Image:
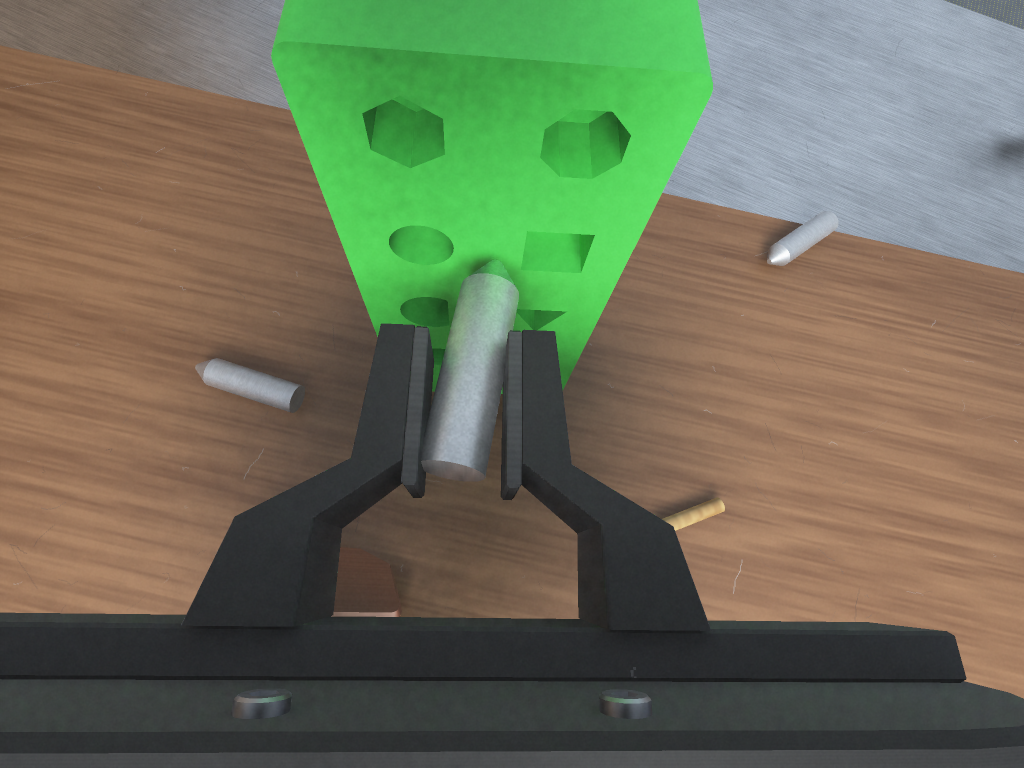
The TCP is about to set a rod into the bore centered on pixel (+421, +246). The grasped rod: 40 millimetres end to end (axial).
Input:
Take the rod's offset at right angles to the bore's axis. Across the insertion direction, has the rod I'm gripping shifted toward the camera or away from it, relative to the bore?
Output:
It has shifted away from the camera.
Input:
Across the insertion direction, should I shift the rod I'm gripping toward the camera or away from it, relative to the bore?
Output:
I should shift it toward the camera.
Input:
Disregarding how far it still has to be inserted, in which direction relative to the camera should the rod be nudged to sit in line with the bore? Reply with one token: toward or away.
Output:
toward
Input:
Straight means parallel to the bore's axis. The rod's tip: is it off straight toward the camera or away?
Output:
Away, by 3°.
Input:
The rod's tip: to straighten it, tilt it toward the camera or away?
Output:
Toward, by 3°.
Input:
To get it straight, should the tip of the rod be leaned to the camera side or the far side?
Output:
Lean it 3° to the camera side.
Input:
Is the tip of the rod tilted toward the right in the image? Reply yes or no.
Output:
yes
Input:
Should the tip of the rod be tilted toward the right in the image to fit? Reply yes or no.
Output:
no
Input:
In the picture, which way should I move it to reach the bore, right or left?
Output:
left
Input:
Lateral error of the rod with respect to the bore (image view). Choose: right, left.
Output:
Right
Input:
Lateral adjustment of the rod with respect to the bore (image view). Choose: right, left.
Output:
Left
